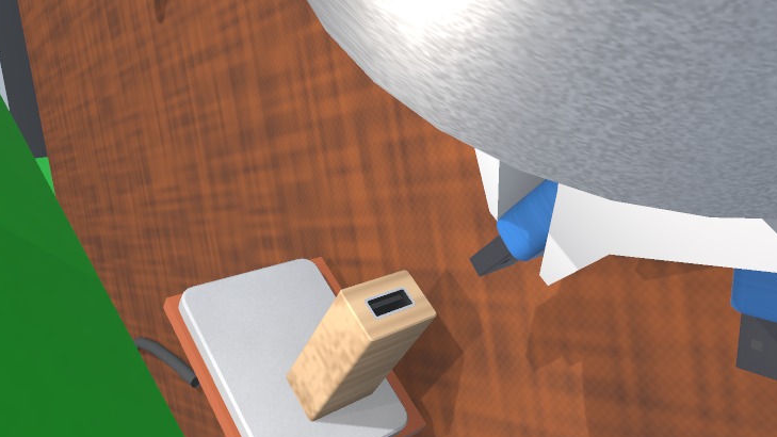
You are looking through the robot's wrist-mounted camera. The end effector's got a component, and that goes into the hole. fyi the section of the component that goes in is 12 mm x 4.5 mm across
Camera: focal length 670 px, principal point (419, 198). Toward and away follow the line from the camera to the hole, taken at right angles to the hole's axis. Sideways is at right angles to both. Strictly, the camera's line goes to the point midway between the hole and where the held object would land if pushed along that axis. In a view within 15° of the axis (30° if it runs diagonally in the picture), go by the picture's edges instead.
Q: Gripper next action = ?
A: Tilt the component's back end 9 degrees to the left and 4 degrees further from the camera, pivoting on its tip. Shift the component 12.7 mm to the left and 3.2 mm further from the camera. Then slide it straight in.
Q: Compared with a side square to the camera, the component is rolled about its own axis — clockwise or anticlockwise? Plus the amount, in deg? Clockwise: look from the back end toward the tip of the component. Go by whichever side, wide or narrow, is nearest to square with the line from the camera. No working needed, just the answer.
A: Clockwise, 12 degrees
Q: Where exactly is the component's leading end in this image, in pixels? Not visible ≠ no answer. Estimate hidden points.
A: (491, 261)
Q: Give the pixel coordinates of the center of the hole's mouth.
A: (390, 302)
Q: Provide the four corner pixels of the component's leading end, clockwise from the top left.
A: (468, 258), (504, 247), (514, 264), (478, 277)
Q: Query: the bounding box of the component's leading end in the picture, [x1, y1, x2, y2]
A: [468, 247, 514, 277]
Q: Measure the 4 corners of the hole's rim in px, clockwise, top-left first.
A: (366, 301), (403, 288), (413, 303), (376, 317)
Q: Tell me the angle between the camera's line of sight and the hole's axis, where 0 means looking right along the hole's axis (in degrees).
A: 43 degrees
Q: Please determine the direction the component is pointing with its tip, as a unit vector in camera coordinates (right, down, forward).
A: [-0.52, 0.52, 0.68]
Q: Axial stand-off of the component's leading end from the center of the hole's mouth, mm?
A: 33.0 mm
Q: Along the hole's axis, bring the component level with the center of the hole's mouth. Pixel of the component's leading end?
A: (424, 342)
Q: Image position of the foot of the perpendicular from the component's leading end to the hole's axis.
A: (451, 218)
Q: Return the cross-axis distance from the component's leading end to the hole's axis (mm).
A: 13.1 mm
